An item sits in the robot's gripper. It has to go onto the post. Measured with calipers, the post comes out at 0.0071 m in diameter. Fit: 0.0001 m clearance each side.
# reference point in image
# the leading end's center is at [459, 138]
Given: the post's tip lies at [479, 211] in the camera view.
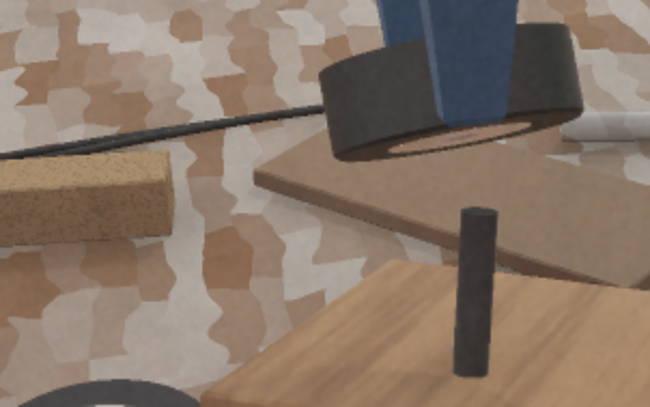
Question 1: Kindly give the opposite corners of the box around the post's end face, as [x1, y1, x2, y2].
[461, 207, 498, 215]
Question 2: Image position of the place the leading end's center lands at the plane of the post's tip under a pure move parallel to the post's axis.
[455, 210]
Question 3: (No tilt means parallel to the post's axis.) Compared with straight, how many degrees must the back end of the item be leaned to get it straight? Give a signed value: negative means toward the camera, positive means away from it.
-15°
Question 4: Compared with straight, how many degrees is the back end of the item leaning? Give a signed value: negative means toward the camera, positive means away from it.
+15°
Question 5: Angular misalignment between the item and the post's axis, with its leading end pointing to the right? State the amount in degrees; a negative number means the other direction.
13
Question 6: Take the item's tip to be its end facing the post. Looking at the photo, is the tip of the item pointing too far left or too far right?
It's pointing too far right.
